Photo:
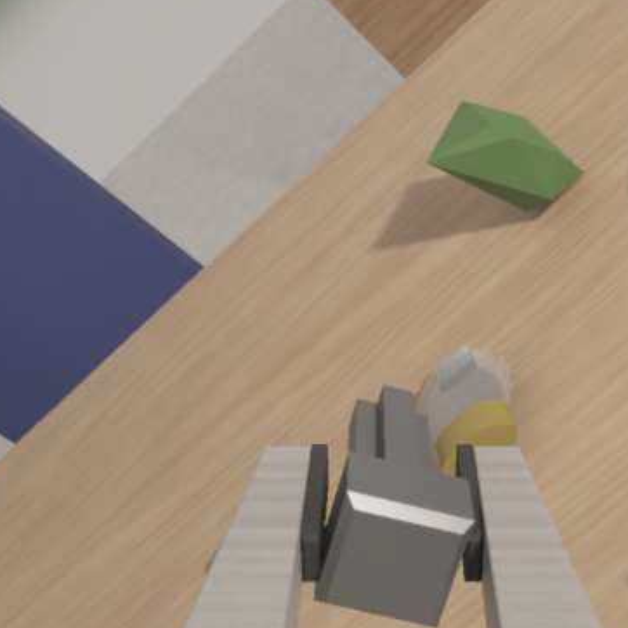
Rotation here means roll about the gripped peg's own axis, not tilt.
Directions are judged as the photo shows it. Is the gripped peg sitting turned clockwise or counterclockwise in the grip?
clockwise
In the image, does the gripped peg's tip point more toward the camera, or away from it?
away
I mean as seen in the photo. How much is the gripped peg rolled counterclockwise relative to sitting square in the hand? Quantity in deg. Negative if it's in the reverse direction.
-16
